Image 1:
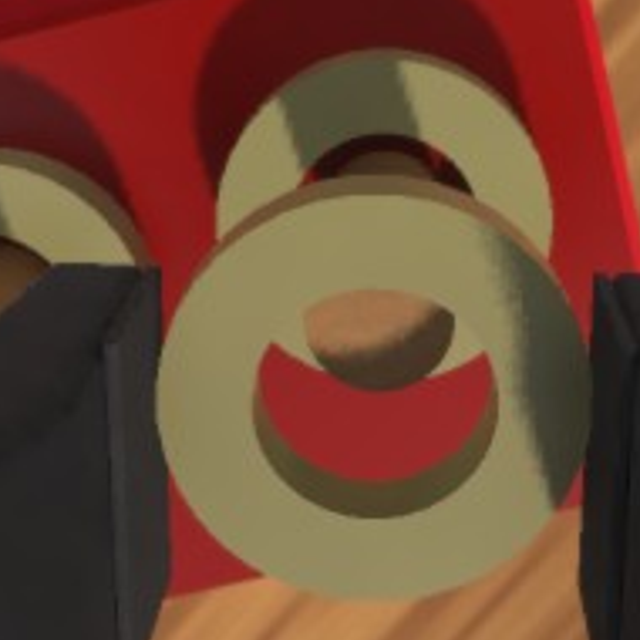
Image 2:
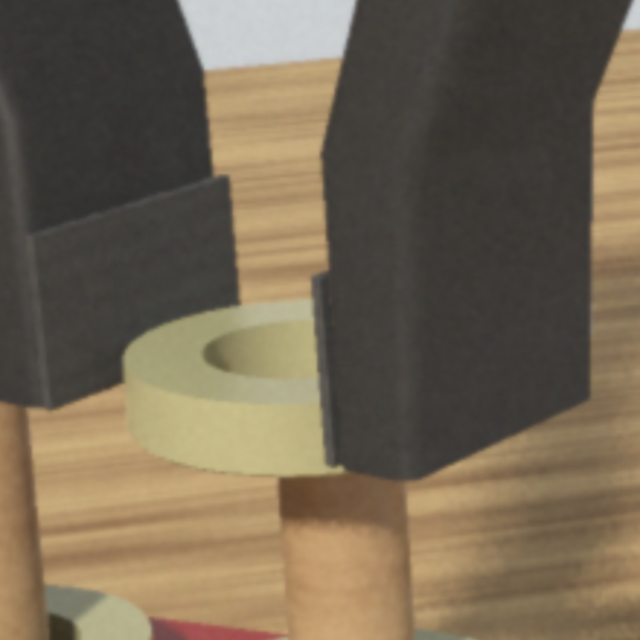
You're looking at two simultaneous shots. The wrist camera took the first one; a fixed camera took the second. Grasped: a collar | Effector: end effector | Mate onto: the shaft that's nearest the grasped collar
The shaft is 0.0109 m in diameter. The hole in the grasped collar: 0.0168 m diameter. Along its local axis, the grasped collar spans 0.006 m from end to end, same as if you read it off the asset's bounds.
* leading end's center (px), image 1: (375, 373)
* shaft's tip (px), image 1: (379, 321)
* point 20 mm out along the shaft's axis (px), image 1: (373, 437)
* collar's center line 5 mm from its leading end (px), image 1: (375, 400)
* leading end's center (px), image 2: (306, 418)
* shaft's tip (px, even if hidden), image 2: (337, 417)
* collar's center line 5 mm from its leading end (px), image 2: (304, 361)
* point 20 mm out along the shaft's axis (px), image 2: (323, 185)
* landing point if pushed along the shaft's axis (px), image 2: (307, 428)
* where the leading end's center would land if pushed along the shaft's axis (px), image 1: (375, 369)
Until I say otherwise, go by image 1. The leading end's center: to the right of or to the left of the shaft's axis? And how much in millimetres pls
0 mm
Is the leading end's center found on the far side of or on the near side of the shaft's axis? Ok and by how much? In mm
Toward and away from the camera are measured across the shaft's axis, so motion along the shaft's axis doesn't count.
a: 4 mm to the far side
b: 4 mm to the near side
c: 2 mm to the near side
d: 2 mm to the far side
a
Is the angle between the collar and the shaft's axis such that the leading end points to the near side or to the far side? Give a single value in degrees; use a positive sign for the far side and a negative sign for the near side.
1
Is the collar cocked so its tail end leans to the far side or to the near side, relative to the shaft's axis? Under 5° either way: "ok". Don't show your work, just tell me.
ok
